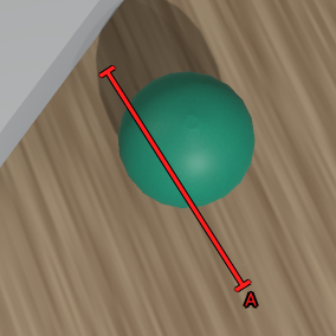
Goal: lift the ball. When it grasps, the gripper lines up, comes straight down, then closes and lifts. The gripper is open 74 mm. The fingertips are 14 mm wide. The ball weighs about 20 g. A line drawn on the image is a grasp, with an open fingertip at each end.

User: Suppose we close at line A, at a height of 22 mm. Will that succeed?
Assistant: Yes
